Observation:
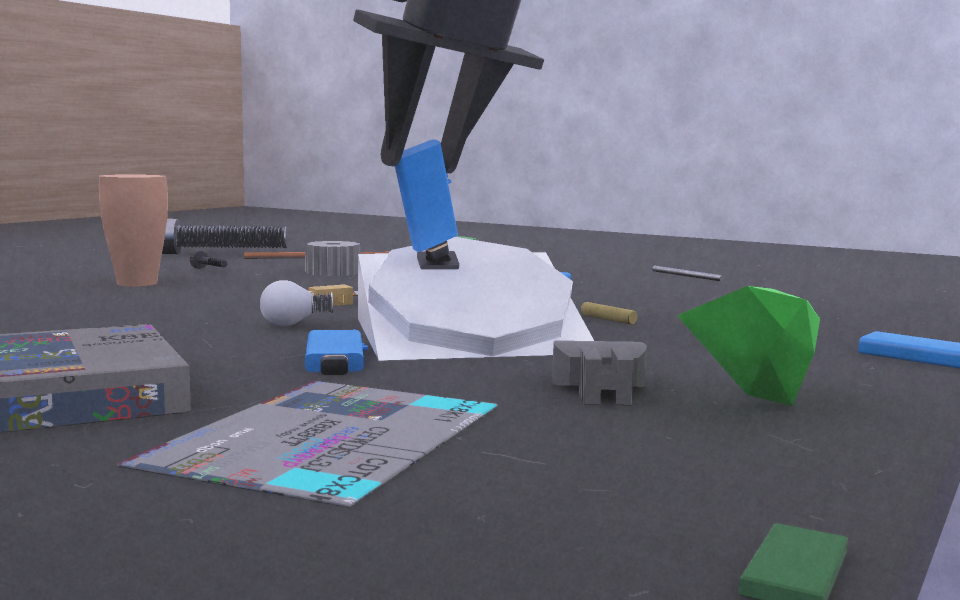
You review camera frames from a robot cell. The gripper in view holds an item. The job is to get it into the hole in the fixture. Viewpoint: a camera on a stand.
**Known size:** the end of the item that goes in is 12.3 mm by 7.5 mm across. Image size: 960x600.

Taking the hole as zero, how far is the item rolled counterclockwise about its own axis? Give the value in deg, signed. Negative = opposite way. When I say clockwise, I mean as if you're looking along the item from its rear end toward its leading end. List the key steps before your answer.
Across its leading end, its midline runs from (429, 259) to (447, 251)
Matched to the hole, that would run from (428, 257) to (448, 253)
So it's rolled about 22° counterclockwise
So: +22
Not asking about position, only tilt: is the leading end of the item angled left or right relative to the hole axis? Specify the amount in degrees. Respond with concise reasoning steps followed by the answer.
Leading end at (438, 255)
50 mm back along its center line: (421, 173)
If it were straight, that would be at (444, 171)
The difference has a component of 23.1 px left
At about 1.89 px/mm, that's 23.1 / 1.89 = 12.2 mm
Its rear end leans asin(12.2 / 50) = 14° that way, so its leading end points right
So: right, 14°
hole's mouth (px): (438, 258)
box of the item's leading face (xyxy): [426, 249, 450, 261]
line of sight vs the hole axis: 63°
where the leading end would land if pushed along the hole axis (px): (438, 258)
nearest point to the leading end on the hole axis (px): (438, 255)
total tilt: 14°
